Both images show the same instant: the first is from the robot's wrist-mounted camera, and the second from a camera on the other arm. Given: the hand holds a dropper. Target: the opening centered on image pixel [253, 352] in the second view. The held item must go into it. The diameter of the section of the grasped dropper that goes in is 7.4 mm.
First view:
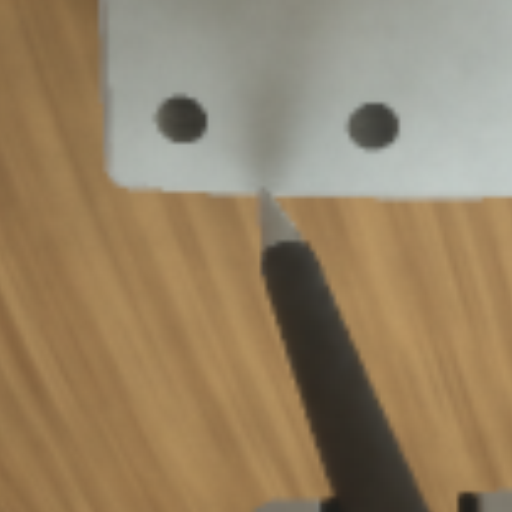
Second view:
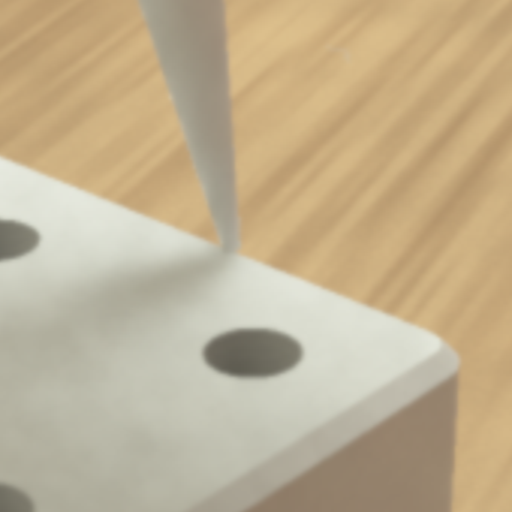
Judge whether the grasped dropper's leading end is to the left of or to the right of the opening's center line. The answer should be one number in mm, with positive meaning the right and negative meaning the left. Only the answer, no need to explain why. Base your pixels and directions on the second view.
-1.9
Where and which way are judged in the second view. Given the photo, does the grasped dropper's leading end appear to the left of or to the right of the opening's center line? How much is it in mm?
1.9 mm left
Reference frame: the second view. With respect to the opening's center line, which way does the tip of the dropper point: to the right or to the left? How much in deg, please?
11° right
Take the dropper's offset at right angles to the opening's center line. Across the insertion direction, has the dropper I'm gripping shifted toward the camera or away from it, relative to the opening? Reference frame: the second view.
It has shifted away from the camera.
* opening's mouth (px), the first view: (181, 120)
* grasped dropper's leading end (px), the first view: (263, 191)
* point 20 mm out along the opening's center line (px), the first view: (165, 181)
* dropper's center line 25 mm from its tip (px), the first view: (288, 262)
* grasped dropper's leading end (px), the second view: (231, 249)
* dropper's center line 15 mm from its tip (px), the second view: (199, 86)
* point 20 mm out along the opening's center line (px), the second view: (257, 120)
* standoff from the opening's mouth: 0.3 mm
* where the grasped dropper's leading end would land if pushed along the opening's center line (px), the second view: (231, 252)
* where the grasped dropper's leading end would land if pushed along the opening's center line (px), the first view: (263, 190)
